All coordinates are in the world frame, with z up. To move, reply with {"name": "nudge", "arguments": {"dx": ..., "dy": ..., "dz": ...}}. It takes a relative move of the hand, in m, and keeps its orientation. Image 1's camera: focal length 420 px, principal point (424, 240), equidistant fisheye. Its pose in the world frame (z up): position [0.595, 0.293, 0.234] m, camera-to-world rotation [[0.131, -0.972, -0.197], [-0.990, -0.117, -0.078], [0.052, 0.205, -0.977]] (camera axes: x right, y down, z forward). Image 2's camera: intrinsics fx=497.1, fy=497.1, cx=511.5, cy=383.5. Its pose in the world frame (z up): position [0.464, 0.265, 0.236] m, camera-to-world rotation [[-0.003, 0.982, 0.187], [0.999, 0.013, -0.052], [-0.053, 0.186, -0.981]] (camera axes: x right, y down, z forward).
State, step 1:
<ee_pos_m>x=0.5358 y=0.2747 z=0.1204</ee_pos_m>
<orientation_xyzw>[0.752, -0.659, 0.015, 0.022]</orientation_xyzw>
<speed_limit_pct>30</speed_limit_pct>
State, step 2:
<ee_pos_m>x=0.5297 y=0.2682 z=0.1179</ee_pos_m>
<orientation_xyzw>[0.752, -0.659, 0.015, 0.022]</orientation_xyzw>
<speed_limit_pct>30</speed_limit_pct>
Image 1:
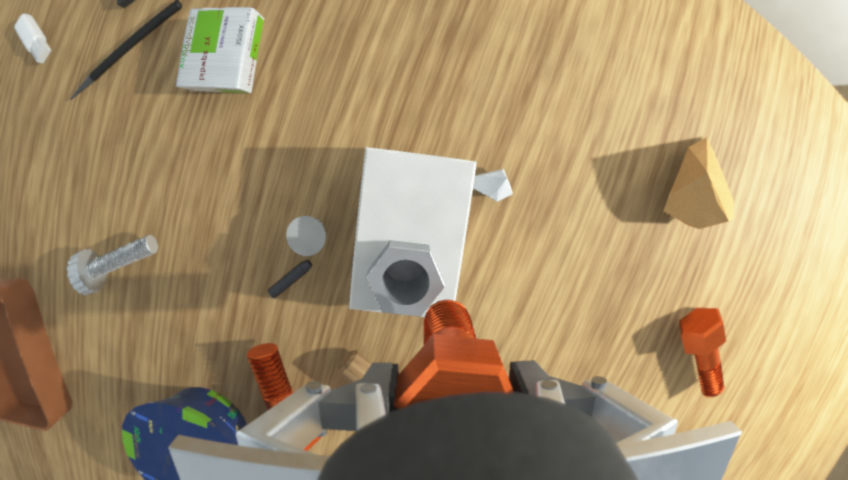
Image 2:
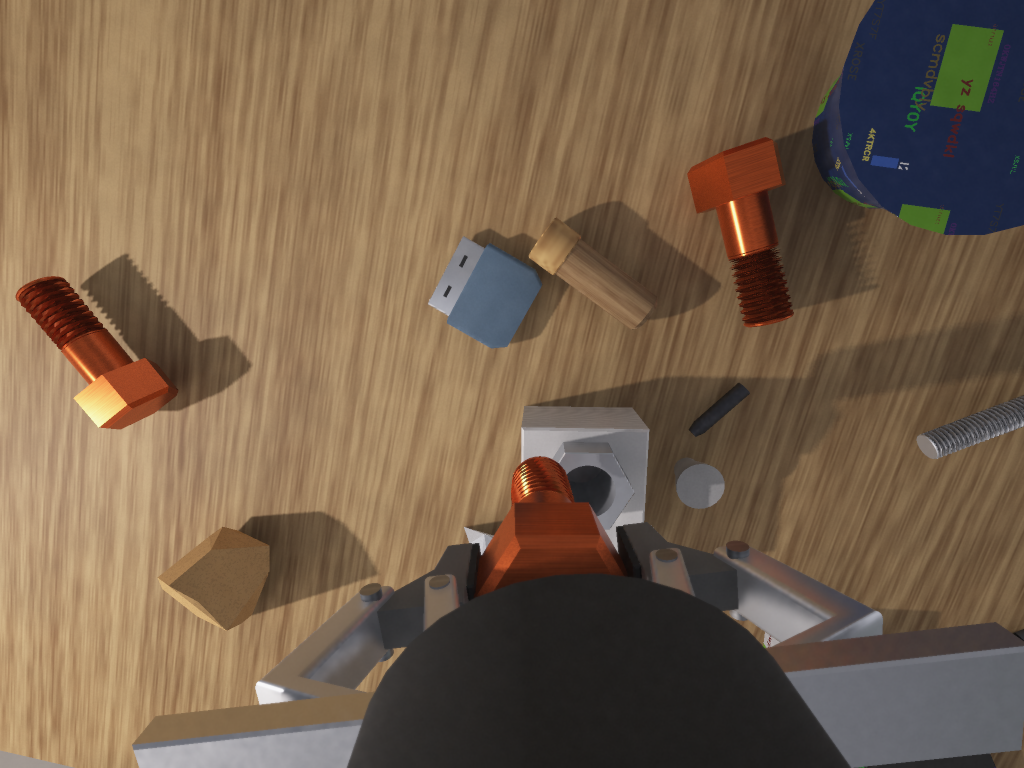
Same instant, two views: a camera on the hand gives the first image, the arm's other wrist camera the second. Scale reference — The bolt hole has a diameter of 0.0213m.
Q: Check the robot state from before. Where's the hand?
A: x=0.5297 y=0.2682 z=0.1179

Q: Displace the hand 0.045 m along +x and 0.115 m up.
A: {"name": "nudge", "arguments": {"dx": 0.0450, "dy": 0.0000, "dz": 0.1150}}
